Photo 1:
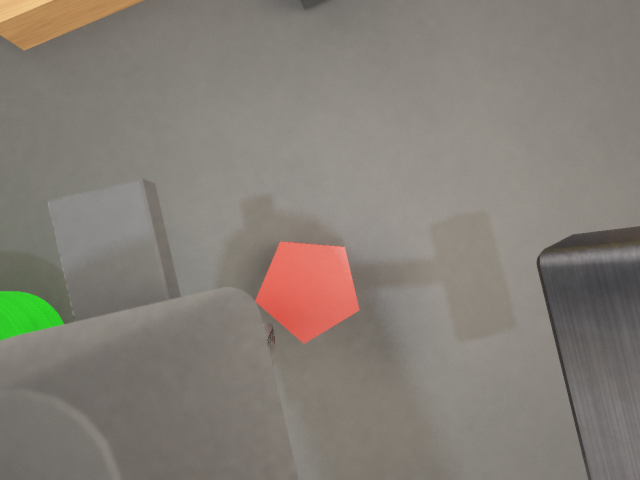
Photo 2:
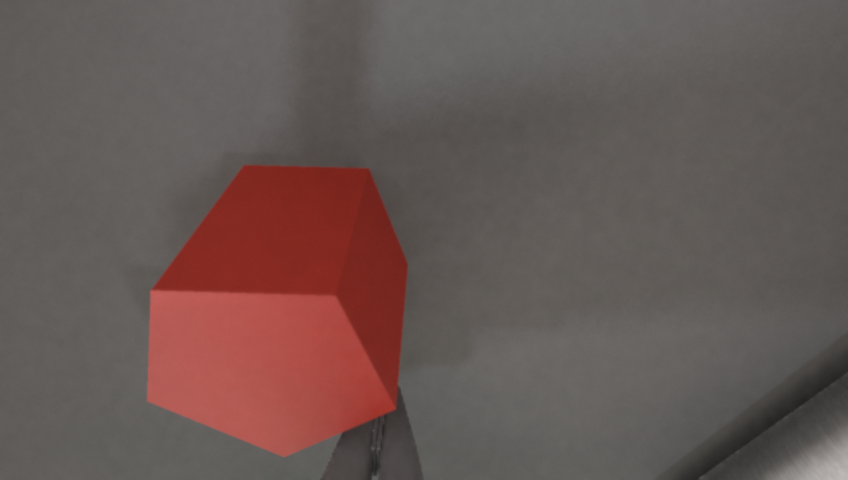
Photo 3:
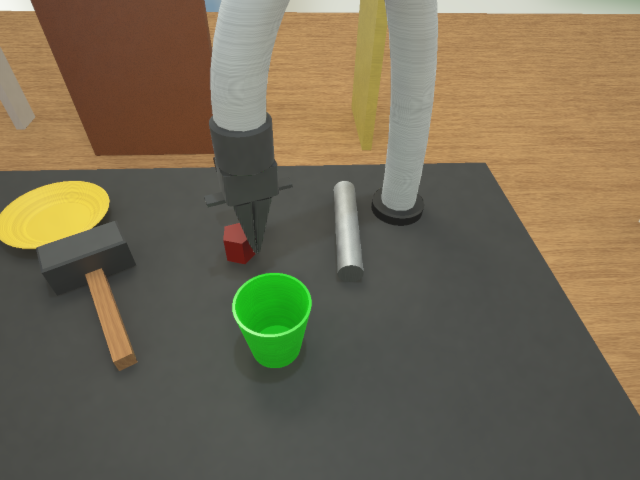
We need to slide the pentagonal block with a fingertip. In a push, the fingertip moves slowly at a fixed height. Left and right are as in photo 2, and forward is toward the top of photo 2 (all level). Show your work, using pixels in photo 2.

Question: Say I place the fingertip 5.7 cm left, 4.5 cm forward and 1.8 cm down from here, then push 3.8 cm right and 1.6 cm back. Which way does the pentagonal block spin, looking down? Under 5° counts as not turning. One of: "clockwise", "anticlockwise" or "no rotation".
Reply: Center of mass: (294, 295)
Path: (129, 195) to (307, 256)
The line of the push goes through the center of mass.
That leaves almost no lever to turn it.
Answer: no rotation
